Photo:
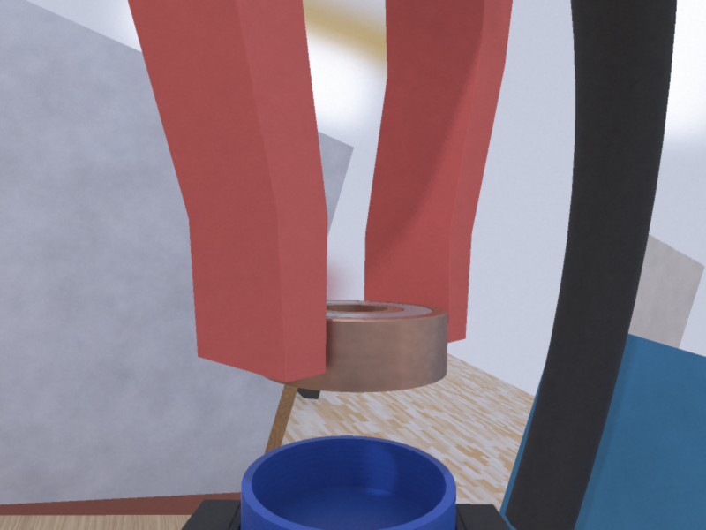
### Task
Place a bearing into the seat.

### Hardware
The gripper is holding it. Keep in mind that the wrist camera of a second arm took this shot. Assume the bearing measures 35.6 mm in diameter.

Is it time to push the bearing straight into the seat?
Yes. It's lined up and straight, so slide it straight in.
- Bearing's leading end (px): (352,365)
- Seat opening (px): (348,475)
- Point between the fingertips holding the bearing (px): (348,346)
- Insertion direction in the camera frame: [-0.02, 1.00, 0.01]
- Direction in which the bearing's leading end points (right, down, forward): [-0.02, 1.00, 0.01]
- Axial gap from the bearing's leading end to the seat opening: 21 mm
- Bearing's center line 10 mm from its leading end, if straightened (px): (353,313)
